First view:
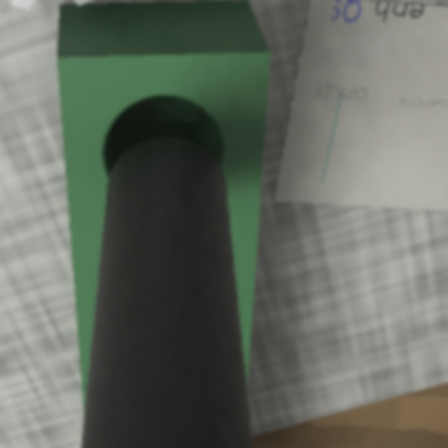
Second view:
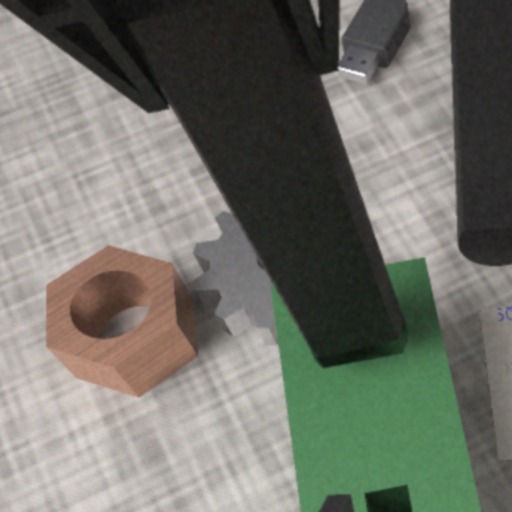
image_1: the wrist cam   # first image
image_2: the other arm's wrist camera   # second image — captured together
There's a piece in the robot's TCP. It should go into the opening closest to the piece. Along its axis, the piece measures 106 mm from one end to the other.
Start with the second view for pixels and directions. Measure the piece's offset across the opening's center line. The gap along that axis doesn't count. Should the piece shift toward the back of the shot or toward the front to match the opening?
Toward the back

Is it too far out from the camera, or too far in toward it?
Too far in toward the camera, 3.7 mm.

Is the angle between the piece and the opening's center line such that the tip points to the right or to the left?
right

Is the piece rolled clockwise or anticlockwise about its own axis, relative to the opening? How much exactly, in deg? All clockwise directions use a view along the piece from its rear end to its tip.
0.0°

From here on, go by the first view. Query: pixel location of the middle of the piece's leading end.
[166, 194]

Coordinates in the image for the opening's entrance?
[163, 153]

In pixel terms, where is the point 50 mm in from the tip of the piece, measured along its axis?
[166, 329]

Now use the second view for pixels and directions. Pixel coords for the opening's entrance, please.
[358, 336]

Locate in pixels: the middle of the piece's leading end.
[353, 324]

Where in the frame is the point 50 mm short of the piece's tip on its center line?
[299, 205]

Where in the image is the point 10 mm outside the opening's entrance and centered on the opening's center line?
[353, 316]

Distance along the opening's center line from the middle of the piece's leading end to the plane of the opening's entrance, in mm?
12.0 mm

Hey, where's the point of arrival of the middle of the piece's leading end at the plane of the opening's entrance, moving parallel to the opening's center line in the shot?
[360, 347]

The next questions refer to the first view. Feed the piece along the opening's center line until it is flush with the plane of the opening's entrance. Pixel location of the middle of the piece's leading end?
[163, 169]

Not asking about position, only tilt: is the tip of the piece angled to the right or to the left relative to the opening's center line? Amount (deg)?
right, 4.1°
